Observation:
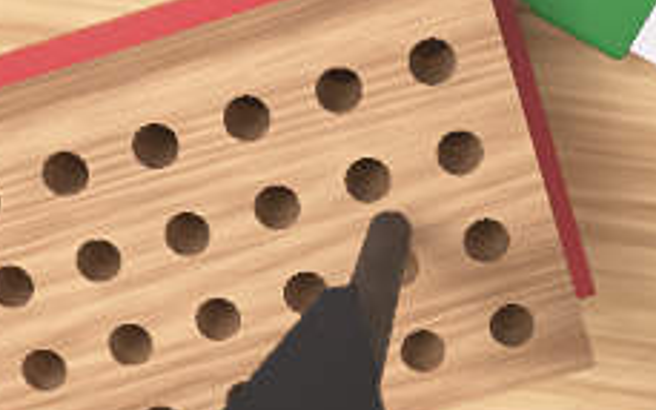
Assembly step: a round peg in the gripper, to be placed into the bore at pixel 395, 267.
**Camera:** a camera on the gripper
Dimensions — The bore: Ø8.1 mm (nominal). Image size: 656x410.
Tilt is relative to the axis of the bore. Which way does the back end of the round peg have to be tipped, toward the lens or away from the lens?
Away from the lens
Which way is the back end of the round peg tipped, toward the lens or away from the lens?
Toward the lens
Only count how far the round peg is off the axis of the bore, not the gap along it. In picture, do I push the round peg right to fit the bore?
Yes
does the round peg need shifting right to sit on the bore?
yes
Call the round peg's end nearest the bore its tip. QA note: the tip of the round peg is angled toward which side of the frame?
Right
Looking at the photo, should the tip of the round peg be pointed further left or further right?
It should be pointed further left.
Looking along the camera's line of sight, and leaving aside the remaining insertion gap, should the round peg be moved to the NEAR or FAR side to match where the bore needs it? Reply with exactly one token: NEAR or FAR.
FAR
